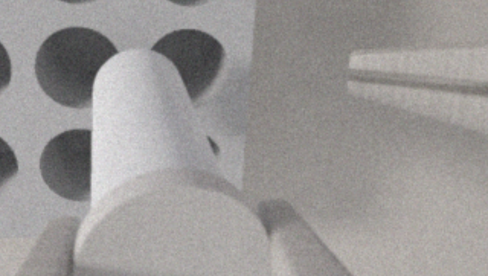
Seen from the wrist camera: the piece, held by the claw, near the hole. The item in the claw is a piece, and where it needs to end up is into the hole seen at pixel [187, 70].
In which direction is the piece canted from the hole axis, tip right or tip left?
Left
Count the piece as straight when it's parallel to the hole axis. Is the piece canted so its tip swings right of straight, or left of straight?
Left
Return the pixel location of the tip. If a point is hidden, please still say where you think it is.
(138,90)
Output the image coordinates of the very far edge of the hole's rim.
(190,109)
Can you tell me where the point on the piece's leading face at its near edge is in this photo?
(134,52)
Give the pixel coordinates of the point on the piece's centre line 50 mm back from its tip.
(152,162)
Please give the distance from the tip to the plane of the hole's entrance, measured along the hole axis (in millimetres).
18 mm
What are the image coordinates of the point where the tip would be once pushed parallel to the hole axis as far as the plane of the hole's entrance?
(139,72)
